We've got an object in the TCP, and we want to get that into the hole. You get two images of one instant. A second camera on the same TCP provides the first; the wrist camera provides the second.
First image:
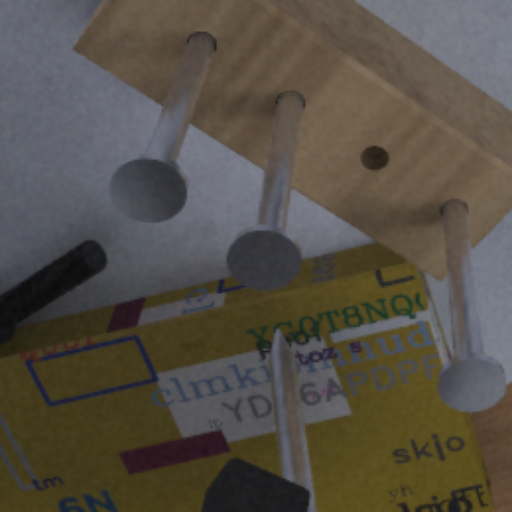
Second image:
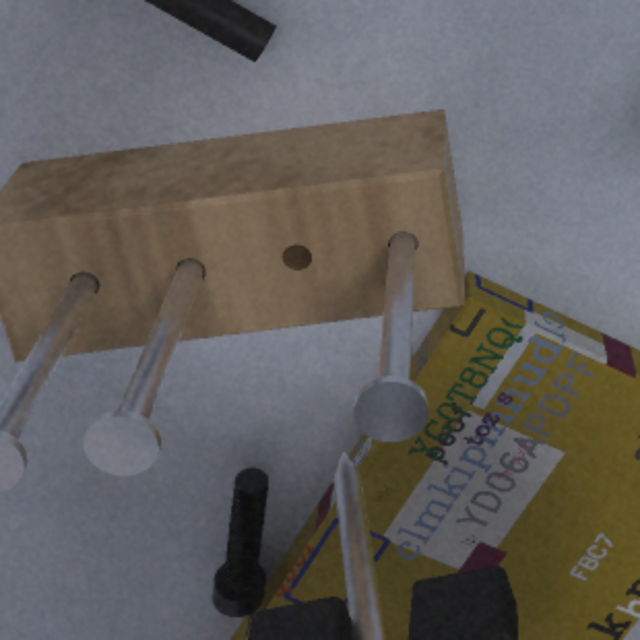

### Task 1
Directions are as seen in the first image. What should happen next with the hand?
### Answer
Swing the object's tail end 11 deg left and 3 deg to the near side, pivoting on its tip. Shift the object 12.1 mm right and 24.3 mm to the near side. Then guide it straight in.
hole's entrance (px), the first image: (374, 158)
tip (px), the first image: (277, 330)
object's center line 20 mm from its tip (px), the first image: (292, 444)
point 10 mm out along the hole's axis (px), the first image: (373, 198)
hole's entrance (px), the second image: (297, 257)
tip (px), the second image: (344, 453)
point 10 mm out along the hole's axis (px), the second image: (287, 298)
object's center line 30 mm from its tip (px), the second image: (366, 615)
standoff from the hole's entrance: 9.8 mm
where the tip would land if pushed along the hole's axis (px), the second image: (349, 407)
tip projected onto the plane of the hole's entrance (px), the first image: (283, 285)
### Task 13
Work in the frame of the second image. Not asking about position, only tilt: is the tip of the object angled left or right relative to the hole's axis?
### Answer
left
